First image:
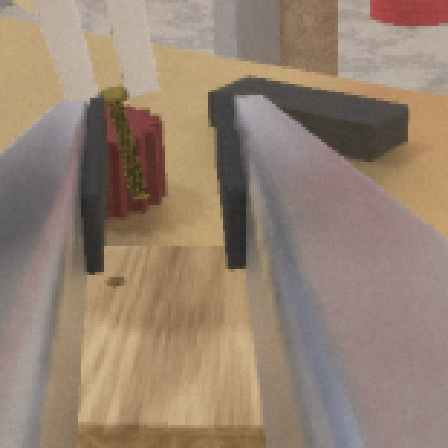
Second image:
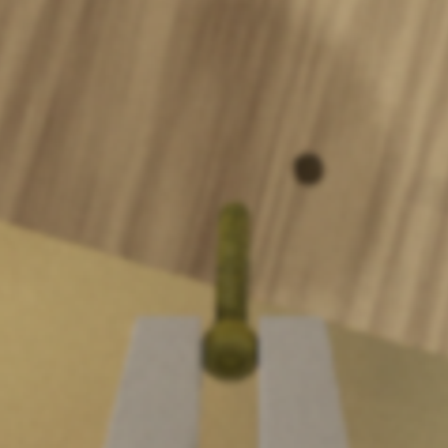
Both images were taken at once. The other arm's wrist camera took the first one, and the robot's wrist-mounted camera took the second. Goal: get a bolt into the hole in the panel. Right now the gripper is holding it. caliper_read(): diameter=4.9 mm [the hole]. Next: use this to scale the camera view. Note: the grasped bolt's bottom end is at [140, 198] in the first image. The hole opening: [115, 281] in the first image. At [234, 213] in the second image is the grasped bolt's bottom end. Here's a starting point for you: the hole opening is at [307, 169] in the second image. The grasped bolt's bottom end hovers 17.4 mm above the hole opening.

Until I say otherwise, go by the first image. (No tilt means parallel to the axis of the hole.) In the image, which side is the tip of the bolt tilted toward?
Right
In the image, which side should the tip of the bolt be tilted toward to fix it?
Left
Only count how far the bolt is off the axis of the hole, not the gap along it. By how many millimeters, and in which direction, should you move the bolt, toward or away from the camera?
5 mm toward the camera
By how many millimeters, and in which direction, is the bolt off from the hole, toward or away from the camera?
5 mm away from the camera
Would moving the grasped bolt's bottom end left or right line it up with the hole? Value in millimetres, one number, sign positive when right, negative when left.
-7
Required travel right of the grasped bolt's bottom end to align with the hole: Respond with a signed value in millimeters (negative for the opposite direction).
-7
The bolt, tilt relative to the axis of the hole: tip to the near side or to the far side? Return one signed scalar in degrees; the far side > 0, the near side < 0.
-30
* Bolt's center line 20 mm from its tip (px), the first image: [117, 110]
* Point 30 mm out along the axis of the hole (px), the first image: [106, 153]
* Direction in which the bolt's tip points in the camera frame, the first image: [0.26, 0.94, -0.23]
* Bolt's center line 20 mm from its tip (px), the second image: [231, 328]
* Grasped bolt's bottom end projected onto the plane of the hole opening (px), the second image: [257, 200]
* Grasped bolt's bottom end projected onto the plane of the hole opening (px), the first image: [145, 269]
